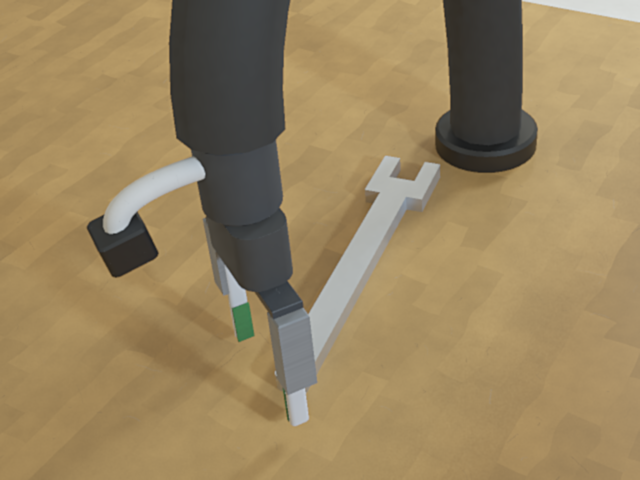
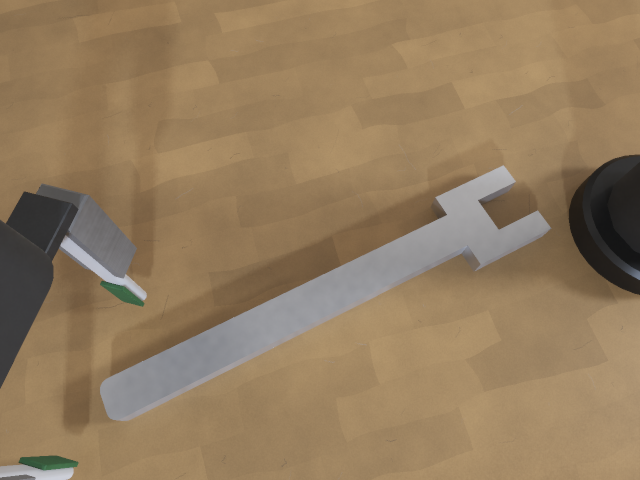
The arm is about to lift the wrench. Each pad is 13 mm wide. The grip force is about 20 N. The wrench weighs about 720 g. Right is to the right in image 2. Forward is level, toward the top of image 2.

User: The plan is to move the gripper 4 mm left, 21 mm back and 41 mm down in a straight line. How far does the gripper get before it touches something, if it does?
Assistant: About 12 mm
